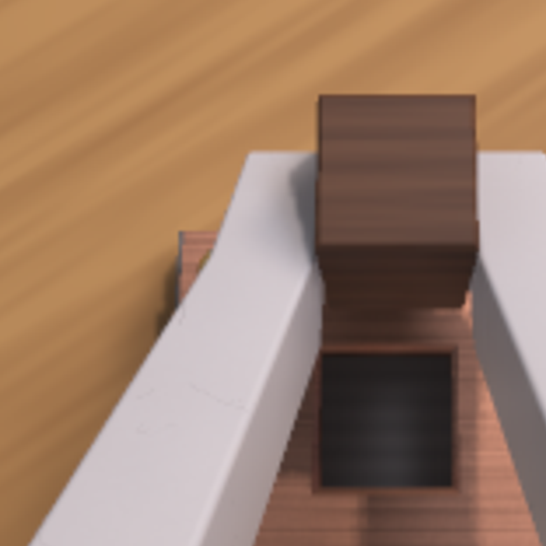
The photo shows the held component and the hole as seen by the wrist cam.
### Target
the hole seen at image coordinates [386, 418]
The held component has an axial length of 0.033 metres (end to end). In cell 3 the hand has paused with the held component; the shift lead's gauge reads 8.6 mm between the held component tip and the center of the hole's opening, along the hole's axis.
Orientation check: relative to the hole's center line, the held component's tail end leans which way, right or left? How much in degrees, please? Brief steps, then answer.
Tip at (396, 245)
30 mm back along its center line: (396, 177)
If it were straight, that would be at (396, 177)
The difference has a component of 0.0 px left
At about 10.04 px/mm, that's 0.0 / 10.04 = 0.0 mm
Its tail end leans asin(0.0 / 30) = 0° that way
Answer: 0 deg

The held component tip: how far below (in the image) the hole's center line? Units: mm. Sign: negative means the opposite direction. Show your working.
Tip at (396, 245), hole at (386, 418)
Gap along the axis ≈ 8.6 mm
Pushed straight in, it lands at (396, 261)
Its miss has a component of 157.1 px up in the image
Scale that way ≈ 8.04 px/mm
Offset = 157.1 / 8.04 = 19.5 mm
Answer: -19.5

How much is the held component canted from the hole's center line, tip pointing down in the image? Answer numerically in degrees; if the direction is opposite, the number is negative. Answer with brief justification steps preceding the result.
Tip at (396, 245)
30 mm back along its center line: (396, 177)
If it were straight, that would be at (396, 177)
The difference has a component of 0.0 px up in the image
At about 9.67 px/mm, that's 0.0 / 9.67 = 0.0 mm
Its tail end leans asin(0.0 / 30) = 0° that way
Answer: 0

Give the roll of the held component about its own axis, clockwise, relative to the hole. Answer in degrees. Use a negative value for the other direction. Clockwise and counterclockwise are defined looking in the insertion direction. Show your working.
Across its tip, its midline runs from (335, 245) to (457, 245)
Matched to the hole, that would run from (335, 245) to (457, 245)
So it's rolled about 0°
Answer: 0

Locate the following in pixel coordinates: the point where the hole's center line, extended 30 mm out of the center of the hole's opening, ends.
(383, 387)

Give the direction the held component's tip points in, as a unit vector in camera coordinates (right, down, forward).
[0.00, 0.34, 0.94]

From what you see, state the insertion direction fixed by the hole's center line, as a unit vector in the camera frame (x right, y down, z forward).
[0.00, 0.34, 0.94]
